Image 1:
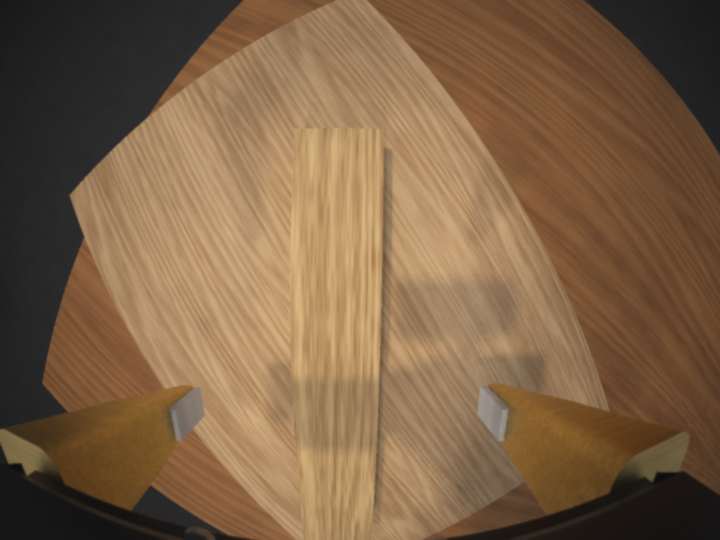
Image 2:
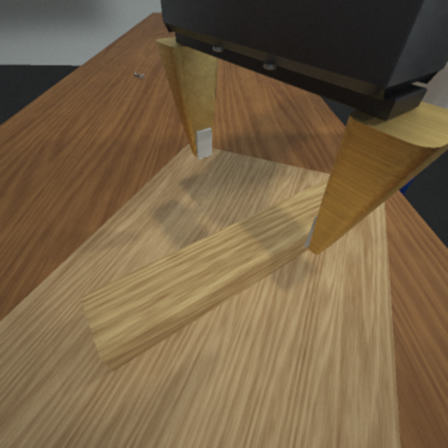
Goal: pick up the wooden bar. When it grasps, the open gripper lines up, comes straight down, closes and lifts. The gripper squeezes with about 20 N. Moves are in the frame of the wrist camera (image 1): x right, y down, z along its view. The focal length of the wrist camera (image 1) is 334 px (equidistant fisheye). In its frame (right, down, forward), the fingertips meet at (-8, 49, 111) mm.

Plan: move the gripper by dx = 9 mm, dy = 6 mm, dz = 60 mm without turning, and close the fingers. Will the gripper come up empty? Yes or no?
No

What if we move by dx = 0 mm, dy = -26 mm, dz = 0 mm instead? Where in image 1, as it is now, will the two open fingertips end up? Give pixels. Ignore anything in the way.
(196, 335) and (483, 332)

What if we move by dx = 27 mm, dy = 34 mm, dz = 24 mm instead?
(289, 452) and (507, 439)

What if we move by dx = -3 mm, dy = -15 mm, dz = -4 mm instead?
(186, 365) and (476, 364)

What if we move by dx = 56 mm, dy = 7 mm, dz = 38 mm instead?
(353, 391) and (550, 374)

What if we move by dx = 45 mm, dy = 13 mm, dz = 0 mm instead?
(321, 441) and (571, 414)
